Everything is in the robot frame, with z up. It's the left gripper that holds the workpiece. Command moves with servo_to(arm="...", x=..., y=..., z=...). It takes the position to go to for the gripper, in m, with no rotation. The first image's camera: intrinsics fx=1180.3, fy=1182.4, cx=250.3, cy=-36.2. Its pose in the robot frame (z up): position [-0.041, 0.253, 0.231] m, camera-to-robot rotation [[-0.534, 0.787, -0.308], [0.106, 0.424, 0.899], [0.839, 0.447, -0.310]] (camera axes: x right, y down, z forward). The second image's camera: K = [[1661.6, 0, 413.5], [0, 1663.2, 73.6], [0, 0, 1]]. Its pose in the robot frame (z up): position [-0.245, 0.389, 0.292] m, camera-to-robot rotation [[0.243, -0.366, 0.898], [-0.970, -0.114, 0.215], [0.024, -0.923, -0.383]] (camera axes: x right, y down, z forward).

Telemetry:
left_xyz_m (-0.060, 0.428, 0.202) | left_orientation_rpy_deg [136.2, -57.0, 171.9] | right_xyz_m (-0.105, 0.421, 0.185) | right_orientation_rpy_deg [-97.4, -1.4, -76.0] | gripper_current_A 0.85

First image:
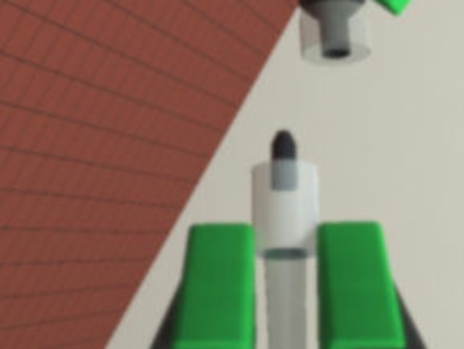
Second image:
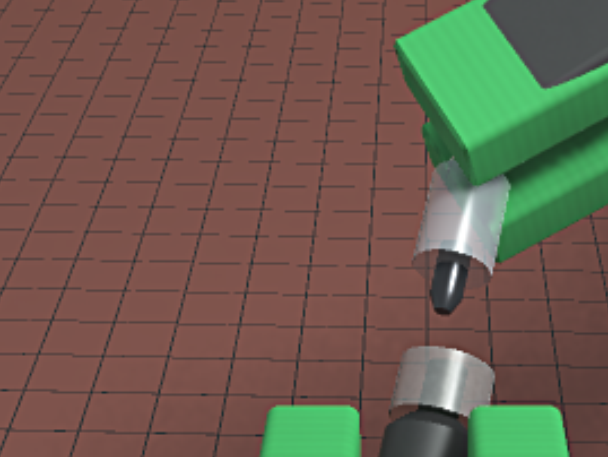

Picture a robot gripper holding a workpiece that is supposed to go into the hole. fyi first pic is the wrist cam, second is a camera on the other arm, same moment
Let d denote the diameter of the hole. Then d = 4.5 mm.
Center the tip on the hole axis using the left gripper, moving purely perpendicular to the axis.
servo_to(arm="left", x=-0.065, y=0.424, z=0.209)

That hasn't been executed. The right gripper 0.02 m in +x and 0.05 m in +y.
servo_to(arm="right", x=-0.085, y=0.471, z=0.185)
